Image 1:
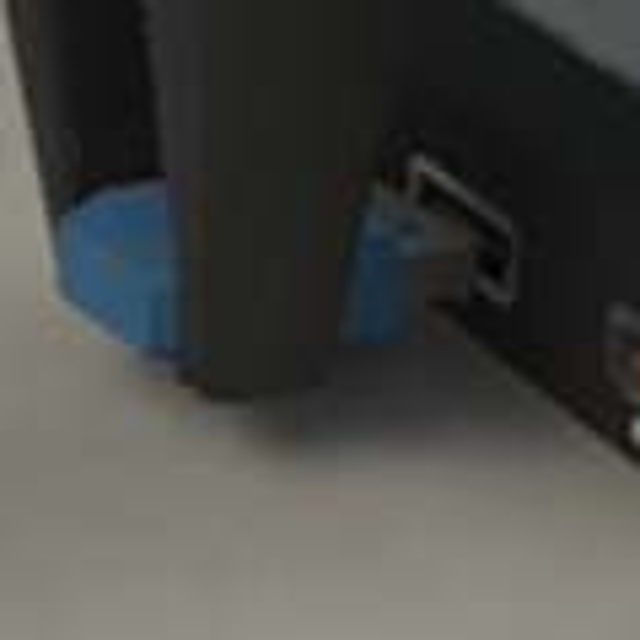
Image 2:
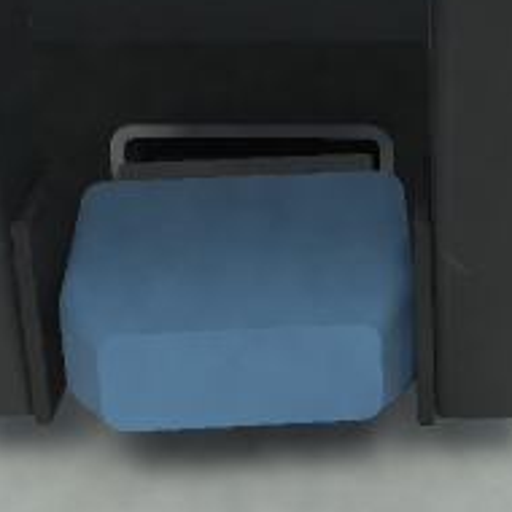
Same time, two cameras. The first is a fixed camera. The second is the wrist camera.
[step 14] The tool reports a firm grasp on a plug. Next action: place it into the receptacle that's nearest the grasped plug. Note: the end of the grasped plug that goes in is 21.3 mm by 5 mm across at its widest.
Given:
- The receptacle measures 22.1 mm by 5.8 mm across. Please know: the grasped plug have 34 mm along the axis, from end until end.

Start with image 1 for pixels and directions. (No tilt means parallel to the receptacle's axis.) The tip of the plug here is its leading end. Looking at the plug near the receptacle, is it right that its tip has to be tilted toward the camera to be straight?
Yes
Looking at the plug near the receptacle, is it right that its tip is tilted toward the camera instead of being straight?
No
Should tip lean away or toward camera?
toward
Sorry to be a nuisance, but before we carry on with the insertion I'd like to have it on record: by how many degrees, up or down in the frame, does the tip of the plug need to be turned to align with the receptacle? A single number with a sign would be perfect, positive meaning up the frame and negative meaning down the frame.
-2°
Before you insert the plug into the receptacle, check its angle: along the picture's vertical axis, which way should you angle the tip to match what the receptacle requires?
Down
